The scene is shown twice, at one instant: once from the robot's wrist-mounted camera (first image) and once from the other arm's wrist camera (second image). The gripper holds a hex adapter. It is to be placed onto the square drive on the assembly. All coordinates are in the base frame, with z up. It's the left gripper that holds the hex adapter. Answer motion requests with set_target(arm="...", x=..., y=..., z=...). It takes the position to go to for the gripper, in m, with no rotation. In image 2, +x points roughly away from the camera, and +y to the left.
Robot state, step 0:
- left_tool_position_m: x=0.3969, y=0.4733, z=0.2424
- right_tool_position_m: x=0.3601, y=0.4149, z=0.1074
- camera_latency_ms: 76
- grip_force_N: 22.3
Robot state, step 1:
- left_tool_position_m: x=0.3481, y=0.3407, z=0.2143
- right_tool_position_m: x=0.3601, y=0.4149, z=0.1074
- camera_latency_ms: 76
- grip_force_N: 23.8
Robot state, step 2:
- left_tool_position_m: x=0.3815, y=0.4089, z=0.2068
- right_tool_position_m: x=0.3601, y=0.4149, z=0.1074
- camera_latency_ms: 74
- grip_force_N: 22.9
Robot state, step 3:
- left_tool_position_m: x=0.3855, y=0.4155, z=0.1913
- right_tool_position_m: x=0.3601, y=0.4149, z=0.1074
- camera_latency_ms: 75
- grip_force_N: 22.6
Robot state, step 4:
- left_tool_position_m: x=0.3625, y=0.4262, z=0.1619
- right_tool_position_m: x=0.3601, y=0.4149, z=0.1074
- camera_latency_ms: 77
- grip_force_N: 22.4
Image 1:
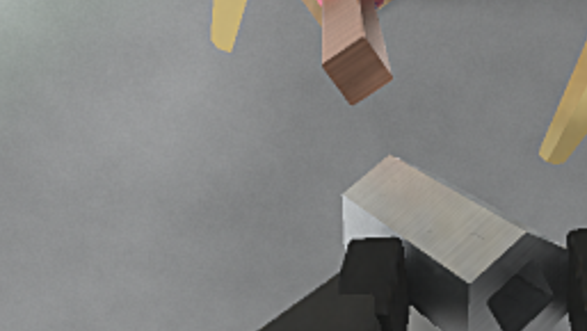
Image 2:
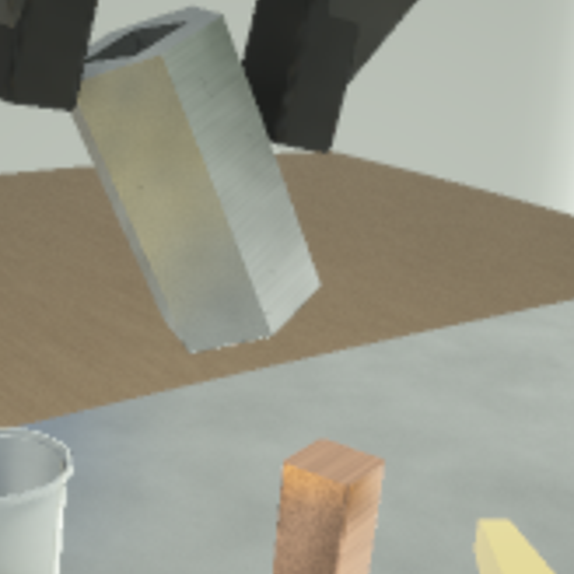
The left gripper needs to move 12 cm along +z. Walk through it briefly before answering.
Now at x=0.3625, y=0.4262, z=0.1619
Move by x=0.0000, y=0.0000, z=0.1200
x: 0.3625 + 0.0000 = 0.3625
y: 0.4262 + 0.0000 = 0.4262
z: 0.1619 + 0.1200 = 0.2819
Answer: set_target(arm="left", x=0.3625, y=0.4262, z=0.2819)

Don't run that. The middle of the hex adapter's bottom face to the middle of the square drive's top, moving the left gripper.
set_target(arm="left", x=0.3452, y=0.4121, z=0.1488)
